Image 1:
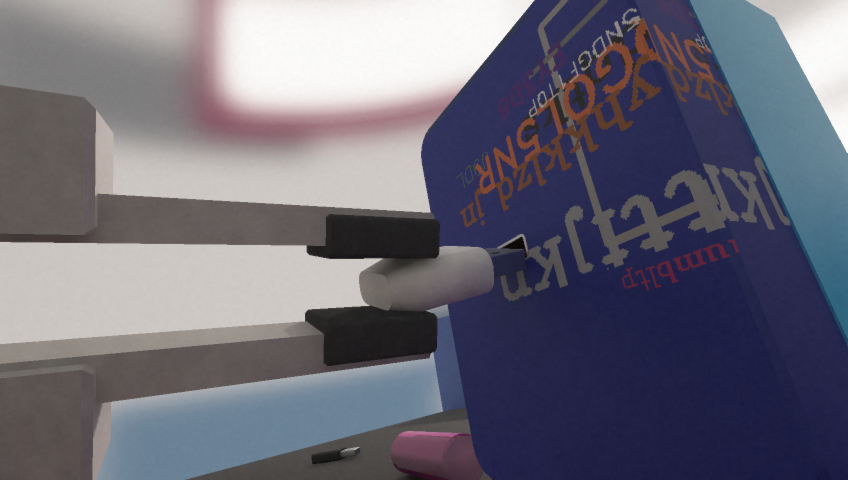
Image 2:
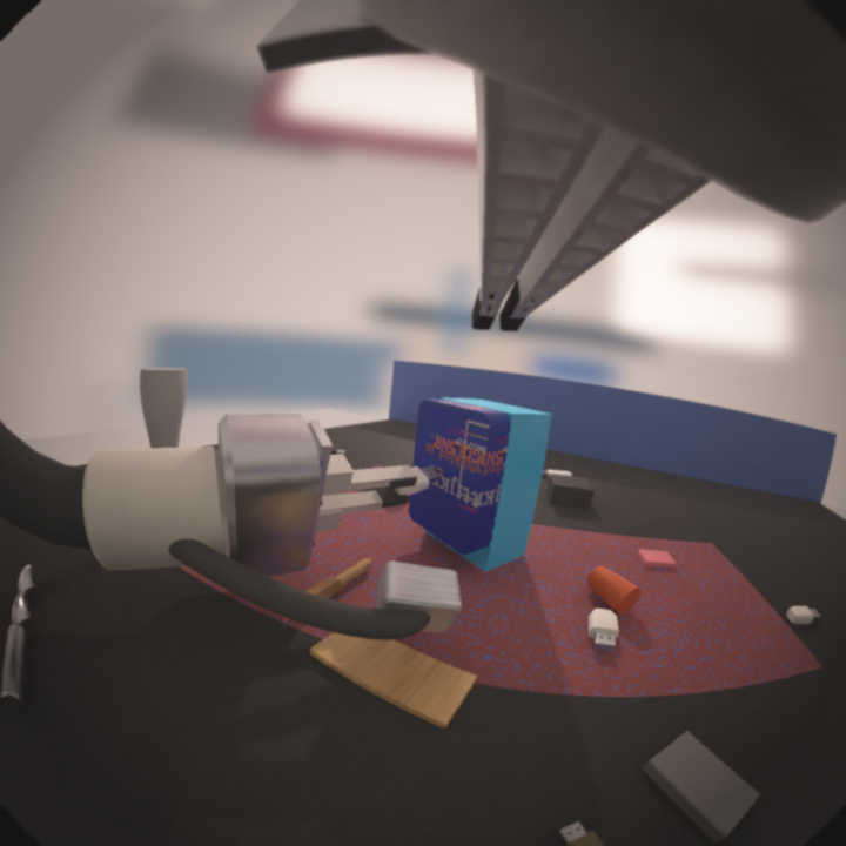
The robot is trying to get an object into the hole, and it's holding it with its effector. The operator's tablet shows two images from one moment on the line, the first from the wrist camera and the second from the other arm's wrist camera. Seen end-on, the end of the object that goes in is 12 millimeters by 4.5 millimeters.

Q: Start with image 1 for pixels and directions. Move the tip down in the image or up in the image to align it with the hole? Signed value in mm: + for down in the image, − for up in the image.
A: -0.6
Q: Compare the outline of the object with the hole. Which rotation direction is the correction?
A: Counterclockwise
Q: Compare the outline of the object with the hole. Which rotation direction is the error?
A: Clockwise
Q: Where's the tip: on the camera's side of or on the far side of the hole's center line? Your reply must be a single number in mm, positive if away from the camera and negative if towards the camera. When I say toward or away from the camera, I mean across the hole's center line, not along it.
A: -0.6
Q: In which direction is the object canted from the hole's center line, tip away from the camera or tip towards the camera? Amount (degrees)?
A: away, 3.6 degrees
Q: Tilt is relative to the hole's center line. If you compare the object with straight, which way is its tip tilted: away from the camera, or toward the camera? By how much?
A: Away from the camera, 3.6 degrees
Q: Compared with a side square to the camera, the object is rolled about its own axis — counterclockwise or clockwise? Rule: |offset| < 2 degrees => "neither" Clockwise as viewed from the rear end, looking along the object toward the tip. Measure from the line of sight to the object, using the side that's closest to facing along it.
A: clockwise
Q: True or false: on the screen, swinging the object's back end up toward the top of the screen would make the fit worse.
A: False
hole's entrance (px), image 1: (507, 255)
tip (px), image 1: (506, 258)
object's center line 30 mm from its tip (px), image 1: (393, 285)
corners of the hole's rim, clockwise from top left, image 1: (490, 254), (522, 235), (527, 256), (494, 273)
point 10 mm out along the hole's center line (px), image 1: (472, 255)
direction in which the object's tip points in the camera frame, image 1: [0.82, -0.16, 0.54]
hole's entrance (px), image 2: (436, 471)
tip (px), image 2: (435, 472)
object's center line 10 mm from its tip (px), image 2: (424, 476)
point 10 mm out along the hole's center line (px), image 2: (425, 472)
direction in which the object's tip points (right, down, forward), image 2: [0.81, -0.19, 0.55]
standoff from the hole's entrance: 0.9 mm
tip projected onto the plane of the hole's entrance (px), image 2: (436, 472)
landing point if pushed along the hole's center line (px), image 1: (509, 257)
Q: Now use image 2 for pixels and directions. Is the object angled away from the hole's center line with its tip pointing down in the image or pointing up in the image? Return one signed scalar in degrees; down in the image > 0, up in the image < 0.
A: -9.8
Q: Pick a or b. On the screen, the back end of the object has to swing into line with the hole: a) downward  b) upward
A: b
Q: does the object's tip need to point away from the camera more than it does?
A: yes
